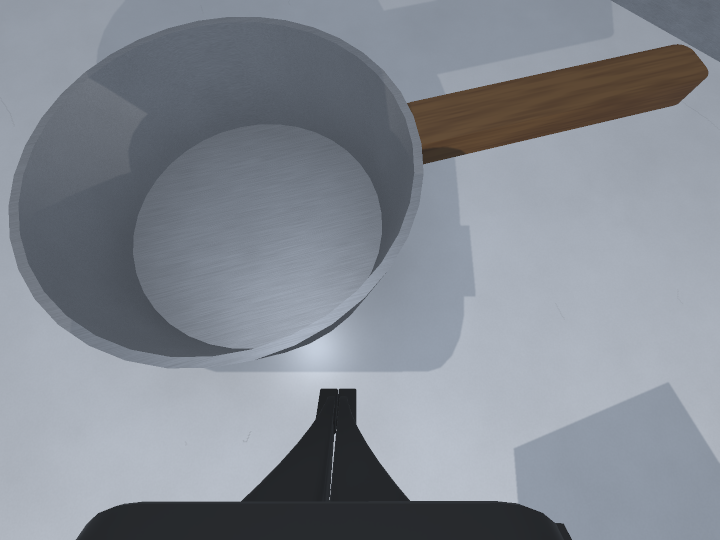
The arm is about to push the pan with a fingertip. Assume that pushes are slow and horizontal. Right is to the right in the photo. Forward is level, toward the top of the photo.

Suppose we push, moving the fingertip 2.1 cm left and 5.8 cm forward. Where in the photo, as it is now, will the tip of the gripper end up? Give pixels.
(297, 266)

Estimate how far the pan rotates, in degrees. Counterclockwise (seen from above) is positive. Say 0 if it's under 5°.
0

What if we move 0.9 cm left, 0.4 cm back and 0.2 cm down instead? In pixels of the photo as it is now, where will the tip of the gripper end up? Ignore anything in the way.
(317, 405)

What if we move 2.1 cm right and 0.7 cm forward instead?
(387, 376)
